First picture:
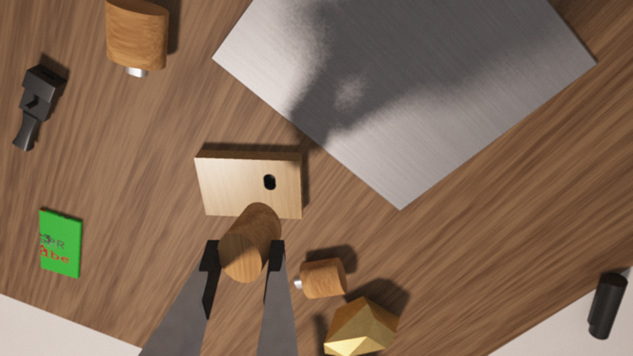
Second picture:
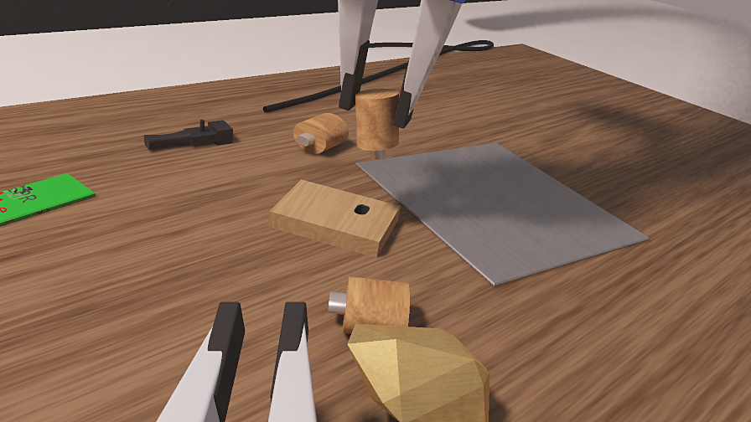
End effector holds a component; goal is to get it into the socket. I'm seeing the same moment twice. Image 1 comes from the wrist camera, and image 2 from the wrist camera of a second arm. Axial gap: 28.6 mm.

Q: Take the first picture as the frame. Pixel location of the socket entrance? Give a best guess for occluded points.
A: (269, 182)

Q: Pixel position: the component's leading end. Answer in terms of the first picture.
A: (267, 218)

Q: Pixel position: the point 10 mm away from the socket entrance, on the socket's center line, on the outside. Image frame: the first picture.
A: (266, 193)

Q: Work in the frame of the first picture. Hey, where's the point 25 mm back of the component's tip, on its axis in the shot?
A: (243, 252)

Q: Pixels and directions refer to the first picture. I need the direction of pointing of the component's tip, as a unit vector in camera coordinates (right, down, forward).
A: [0.26, -0.45, 0.85]

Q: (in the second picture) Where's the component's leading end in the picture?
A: (378, 156)

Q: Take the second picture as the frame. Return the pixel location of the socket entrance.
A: (361, 209)

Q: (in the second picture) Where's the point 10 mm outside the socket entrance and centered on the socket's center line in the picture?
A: (364, 191)

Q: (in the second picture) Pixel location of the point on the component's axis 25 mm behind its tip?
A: (377, 101)

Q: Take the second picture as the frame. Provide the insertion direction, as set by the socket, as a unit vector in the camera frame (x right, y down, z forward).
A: [-0.13, 0.86, 0.49]

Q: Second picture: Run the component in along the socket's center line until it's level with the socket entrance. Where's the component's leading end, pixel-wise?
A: (370, 211)

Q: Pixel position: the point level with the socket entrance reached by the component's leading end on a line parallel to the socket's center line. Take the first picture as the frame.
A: (277, 182)

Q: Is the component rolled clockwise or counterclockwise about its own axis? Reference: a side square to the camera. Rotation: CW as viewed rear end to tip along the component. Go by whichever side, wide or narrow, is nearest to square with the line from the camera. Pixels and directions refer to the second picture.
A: clockwise

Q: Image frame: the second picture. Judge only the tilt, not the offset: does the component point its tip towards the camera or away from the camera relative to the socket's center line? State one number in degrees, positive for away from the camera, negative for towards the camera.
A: -8

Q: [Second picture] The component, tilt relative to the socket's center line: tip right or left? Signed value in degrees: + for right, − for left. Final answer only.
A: 9

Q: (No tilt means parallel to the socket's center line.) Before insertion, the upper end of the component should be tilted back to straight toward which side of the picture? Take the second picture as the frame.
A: Right

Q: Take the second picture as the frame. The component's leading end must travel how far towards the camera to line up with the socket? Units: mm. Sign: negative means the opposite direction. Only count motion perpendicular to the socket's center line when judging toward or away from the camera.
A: -1
